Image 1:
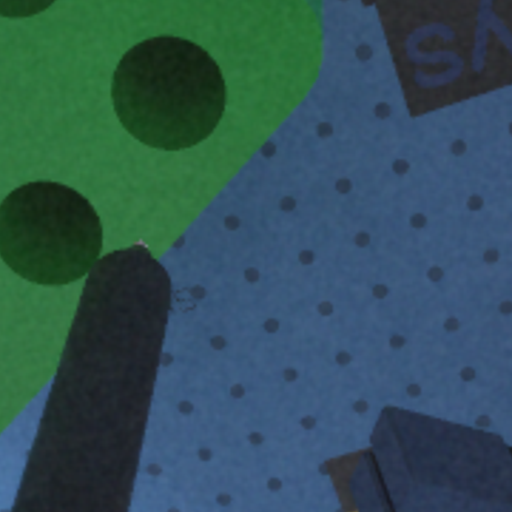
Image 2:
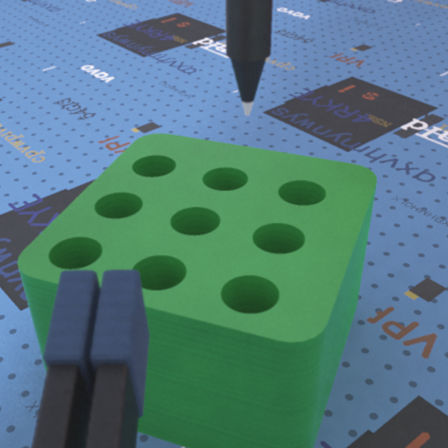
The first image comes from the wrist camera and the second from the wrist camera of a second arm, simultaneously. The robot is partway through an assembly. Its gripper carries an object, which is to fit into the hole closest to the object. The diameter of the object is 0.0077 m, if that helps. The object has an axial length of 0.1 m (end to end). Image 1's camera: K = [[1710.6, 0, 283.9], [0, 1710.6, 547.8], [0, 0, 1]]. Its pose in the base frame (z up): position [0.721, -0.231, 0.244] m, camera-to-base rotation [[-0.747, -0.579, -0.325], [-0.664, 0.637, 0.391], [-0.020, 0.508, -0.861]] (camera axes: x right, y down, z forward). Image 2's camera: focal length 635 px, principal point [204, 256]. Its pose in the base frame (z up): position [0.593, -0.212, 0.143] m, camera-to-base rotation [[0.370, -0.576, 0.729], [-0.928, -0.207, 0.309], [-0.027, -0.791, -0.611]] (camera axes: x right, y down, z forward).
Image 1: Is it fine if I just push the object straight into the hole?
Yes. It's lined up and straight, so guide it straight in.
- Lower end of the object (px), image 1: [141, 244]
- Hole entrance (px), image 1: [168, 94]
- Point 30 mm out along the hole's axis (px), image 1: [145, 177]
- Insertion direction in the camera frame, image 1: [0.02, -0.51, 0.86]
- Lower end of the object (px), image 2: [247, 114]
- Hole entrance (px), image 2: [250, 293]
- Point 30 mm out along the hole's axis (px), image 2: [252, 179]
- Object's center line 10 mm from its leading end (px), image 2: [248, 61]
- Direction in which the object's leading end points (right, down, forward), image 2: [0.03, 0.79, 0.61]
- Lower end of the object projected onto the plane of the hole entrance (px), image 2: [244, 297]
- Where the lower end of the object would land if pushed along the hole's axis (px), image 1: [176, 108]
